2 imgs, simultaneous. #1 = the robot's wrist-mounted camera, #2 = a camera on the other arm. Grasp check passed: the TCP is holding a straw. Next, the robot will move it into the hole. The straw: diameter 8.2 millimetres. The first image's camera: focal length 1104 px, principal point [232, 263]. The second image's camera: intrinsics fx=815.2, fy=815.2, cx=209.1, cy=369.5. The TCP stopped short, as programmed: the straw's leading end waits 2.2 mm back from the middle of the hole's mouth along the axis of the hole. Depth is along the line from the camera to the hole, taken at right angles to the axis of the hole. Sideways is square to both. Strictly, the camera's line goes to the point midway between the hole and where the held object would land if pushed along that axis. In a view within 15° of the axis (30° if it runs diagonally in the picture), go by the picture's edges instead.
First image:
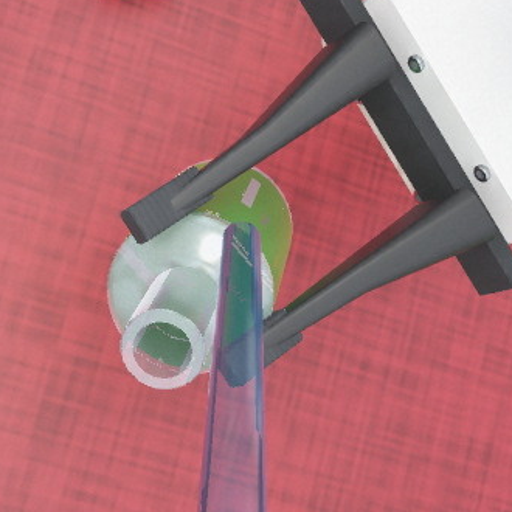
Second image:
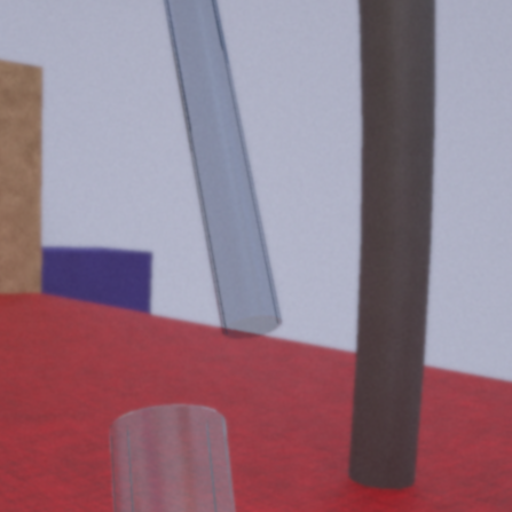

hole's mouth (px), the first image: [162, 350]
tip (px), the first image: [241, 239]
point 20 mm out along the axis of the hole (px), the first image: [144, 387]
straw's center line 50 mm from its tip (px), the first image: [238, 326]
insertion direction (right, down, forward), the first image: [0.13, -0.30, 0.95]
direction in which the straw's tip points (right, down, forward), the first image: [0.02, -0.31, 0.95]
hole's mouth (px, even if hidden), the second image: [167, 424]
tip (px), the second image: [252, 327]
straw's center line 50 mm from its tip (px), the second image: [194, 25]
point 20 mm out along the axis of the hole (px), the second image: [158, 317]
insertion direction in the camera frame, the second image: [0.10, 0.92, -0.39]
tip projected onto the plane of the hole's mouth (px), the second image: [254, 342]
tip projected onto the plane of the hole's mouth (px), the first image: [242, 236]

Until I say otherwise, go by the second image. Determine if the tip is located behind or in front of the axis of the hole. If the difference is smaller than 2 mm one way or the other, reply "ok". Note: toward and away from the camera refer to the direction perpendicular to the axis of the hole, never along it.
in front

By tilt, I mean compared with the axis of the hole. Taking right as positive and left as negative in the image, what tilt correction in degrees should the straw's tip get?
-3°

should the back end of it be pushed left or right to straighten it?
right

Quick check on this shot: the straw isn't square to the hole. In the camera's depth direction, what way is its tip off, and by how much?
Away from the camera, 5°

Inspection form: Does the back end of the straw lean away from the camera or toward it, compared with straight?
The back end leans 5° toward the camera.

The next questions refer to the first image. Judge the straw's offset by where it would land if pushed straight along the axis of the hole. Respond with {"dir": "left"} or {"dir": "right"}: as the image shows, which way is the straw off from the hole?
{"dir": "right"}

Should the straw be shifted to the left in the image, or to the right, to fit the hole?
It should be shifted to the left.
